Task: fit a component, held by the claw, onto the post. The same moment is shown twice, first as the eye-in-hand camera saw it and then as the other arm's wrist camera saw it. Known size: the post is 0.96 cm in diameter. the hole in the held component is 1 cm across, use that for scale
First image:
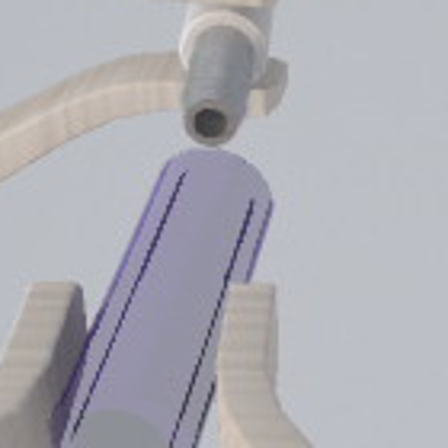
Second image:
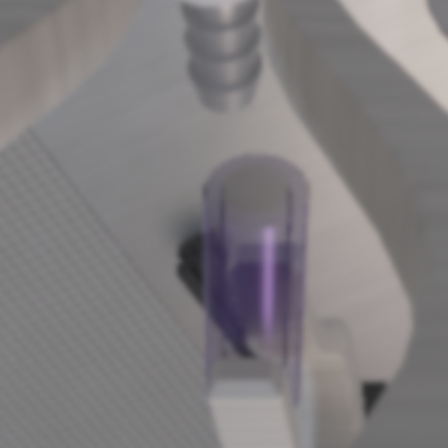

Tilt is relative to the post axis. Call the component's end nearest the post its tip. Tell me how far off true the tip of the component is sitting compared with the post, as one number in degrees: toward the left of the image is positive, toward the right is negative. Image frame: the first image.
-7°
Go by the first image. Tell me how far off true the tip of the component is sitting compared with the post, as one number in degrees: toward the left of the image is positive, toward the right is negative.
-7°
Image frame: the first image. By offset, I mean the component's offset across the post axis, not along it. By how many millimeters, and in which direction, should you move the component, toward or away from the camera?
3.1 mm away from the camera
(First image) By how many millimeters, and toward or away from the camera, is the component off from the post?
3.1 mm toward the camera.
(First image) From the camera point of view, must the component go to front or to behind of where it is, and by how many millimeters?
To behind, 3.1 mm
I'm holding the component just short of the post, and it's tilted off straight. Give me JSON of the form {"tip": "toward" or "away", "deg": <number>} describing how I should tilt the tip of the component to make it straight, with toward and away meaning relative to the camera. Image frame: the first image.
{"tip": "away", "deg": 3}
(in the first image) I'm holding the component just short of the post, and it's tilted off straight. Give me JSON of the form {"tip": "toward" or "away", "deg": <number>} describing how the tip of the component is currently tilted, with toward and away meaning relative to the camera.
{"tip": "toward", "deg": 3}
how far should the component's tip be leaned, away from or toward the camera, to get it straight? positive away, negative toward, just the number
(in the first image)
+3°
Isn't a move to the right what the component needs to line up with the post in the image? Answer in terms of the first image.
No
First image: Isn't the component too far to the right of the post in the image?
Yes
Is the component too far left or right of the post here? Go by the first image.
right
